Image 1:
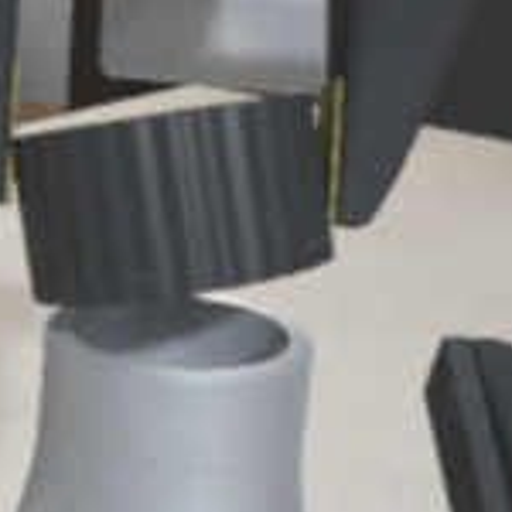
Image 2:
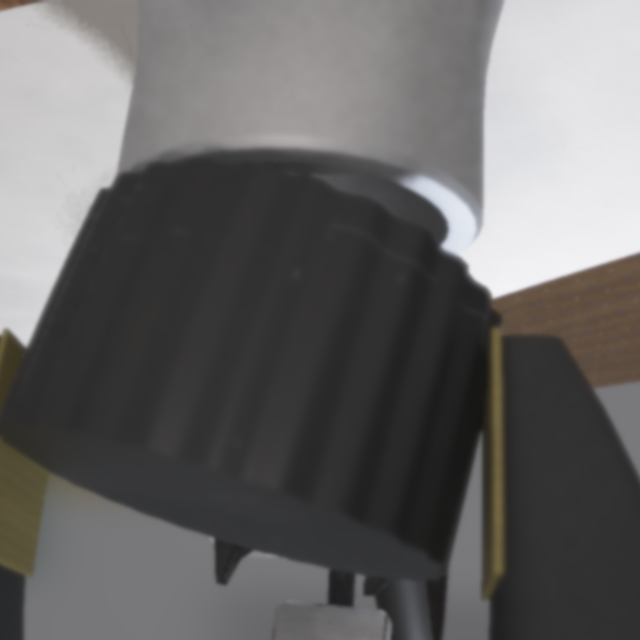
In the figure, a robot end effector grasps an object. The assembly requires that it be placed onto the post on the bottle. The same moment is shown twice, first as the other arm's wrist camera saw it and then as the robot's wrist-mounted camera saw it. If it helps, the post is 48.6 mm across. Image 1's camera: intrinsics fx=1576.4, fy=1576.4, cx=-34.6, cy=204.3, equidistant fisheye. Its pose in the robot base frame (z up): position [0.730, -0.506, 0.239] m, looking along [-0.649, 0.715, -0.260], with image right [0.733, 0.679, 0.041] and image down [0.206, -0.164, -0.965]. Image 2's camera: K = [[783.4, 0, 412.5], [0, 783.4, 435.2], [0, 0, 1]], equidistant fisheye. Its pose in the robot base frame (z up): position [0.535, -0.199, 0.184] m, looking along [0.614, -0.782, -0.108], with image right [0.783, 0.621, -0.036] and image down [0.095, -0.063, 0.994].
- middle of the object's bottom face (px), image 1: (184, 277)
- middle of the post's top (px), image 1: (179, 329)
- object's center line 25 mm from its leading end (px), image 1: (163, 138)
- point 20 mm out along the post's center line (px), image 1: (188, 222)
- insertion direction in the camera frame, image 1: [-0.04, 0.96, 0.26]
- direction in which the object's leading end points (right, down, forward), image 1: [0.16, 0.99, 0.05]
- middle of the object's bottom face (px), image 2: (290, 292)
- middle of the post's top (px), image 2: (296, 227)
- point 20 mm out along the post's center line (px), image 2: (285, 377)
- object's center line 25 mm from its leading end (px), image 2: (227, 480)
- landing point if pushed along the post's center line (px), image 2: (295, 223)
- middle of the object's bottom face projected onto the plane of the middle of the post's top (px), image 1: (179, 327)
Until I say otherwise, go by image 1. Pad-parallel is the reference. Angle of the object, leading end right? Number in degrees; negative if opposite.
13
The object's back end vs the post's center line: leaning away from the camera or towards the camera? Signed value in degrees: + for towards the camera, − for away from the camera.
-10
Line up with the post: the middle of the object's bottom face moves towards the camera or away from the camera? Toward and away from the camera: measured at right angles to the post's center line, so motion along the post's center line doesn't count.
towards
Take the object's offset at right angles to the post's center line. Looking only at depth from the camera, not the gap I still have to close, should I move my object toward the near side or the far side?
Toward the near side.
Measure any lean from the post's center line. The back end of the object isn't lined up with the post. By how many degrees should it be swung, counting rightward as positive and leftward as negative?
+13°
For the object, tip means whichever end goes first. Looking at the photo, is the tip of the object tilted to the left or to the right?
To the right.
